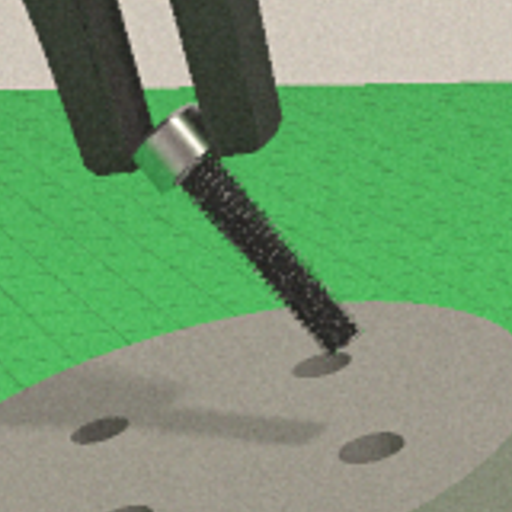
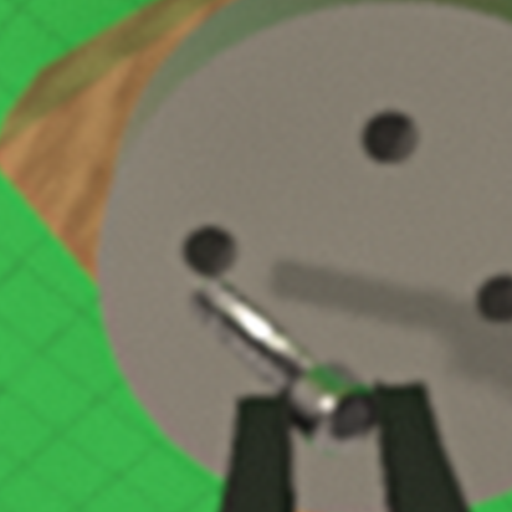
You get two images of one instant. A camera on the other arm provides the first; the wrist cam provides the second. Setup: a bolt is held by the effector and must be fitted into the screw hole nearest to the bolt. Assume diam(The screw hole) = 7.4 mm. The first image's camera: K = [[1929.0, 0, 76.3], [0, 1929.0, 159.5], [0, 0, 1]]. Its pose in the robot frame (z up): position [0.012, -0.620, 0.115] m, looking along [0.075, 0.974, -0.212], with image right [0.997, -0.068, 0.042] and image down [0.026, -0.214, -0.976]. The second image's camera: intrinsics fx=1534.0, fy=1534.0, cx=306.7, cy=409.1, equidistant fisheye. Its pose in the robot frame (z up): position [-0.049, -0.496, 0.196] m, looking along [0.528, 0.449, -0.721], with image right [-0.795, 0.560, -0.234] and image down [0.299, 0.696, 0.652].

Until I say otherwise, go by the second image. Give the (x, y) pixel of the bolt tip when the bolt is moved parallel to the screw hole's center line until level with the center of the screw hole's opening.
[210, 256]
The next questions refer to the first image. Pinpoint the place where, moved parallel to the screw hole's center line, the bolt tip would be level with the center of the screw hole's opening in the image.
[373, 444]
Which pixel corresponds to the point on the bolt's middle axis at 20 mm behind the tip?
[224, 201]
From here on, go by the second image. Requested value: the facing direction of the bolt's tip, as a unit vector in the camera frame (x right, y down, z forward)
[-0.55, -0.50, 0.67]
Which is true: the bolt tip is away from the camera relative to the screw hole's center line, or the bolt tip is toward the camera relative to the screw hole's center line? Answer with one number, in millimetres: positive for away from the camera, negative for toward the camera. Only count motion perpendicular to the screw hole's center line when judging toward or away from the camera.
0.7
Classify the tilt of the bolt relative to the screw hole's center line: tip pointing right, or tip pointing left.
left
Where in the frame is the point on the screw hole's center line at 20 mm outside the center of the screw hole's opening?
[205, 324]
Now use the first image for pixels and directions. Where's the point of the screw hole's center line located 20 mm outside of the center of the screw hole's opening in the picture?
[325, 274]
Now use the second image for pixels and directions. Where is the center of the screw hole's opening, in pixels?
[210, 251]
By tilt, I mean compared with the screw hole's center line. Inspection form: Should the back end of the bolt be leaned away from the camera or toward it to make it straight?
The back end should be leaned 2° toward the camera.
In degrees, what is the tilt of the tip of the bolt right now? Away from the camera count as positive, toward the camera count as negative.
-2°
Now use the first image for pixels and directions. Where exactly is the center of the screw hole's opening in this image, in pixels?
[371, 448]
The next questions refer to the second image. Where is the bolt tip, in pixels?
[208, 297]
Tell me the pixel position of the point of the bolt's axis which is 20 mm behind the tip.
[296, 376]
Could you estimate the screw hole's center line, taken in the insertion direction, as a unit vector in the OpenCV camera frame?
[-0.03, -0.53, 0.85]
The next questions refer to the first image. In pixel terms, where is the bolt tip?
[347, 345]
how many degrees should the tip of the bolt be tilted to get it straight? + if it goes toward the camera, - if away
-20°
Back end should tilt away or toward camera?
toward
